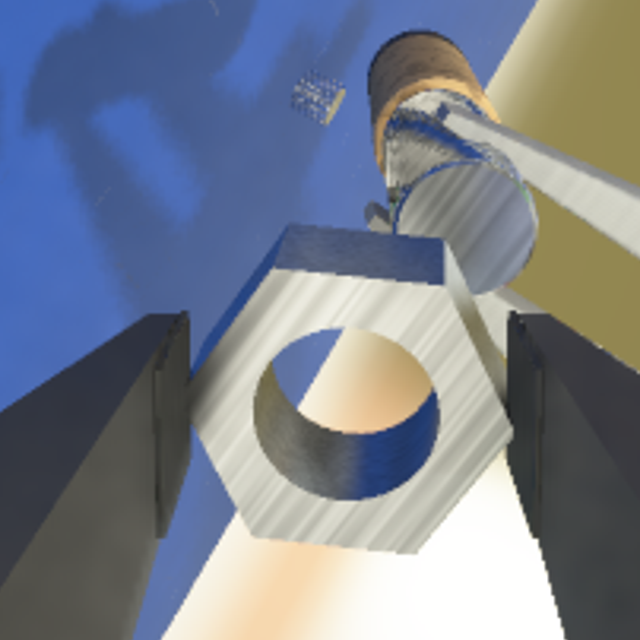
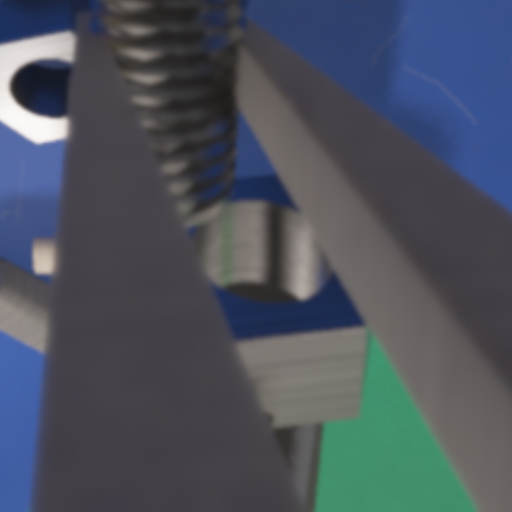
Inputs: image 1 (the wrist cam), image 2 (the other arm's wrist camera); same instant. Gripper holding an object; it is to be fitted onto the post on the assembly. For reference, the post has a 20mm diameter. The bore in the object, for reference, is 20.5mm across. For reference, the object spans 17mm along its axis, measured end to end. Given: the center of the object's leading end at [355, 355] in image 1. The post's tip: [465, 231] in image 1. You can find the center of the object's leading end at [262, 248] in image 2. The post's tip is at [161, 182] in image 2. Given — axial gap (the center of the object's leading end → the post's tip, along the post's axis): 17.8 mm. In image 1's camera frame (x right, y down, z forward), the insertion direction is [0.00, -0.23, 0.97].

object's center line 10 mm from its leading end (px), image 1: [350, 389]
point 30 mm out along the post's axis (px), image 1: [488, 306]
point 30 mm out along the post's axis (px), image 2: [155, 351]
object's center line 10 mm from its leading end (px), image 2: [260, 298]
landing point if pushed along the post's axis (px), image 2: [270, 148]
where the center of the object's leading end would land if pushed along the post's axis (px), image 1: [354, 307]
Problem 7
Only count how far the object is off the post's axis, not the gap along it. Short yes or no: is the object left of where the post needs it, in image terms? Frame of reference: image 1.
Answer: Yes
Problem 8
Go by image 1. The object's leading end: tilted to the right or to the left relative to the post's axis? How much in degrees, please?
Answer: right, 4°
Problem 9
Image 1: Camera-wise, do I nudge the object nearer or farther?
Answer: nearer
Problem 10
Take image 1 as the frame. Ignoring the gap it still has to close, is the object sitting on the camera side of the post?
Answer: No
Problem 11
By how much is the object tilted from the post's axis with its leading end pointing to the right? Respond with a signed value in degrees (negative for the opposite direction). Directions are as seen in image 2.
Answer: -2
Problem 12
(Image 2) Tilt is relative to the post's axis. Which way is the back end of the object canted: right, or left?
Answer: It's canted right.
